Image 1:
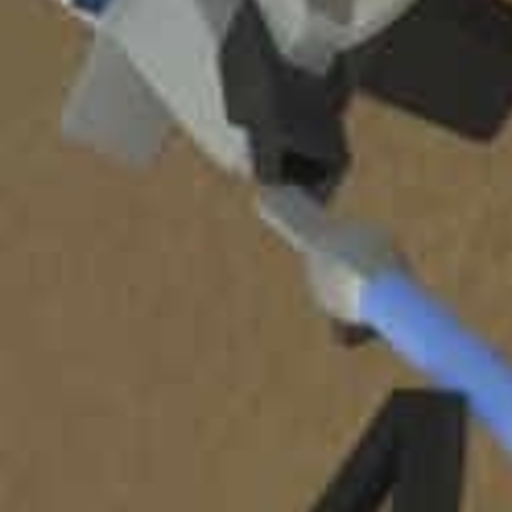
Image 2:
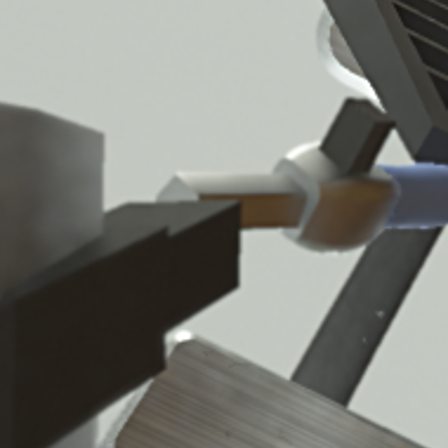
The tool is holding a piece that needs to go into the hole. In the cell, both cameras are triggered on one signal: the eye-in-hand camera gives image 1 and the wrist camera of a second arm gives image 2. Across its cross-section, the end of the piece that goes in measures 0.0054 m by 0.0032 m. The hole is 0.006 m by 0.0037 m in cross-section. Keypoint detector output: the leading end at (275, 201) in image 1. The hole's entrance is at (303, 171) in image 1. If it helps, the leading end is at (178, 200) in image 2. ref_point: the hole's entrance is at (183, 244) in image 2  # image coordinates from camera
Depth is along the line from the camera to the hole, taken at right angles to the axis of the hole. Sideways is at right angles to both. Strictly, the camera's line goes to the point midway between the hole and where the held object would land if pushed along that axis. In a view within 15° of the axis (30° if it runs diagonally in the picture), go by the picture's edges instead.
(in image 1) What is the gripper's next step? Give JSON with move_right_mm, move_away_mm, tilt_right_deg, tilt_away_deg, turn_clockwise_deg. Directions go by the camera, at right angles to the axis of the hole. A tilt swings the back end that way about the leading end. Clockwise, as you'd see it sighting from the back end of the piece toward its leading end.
{"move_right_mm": 3.8, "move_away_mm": -0.3, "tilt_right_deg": -27, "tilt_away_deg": -4, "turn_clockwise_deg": 29}
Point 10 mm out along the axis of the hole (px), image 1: (313, 218)
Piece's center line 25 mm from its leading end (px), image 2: (397, 196)
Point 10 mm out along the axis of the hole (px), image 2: (242, 214)
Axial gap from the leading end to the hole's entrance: 5.0 mm
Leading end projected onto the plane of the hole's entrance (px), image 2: (146, 215)
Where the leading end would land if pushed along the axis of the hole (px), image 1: (270, 177)
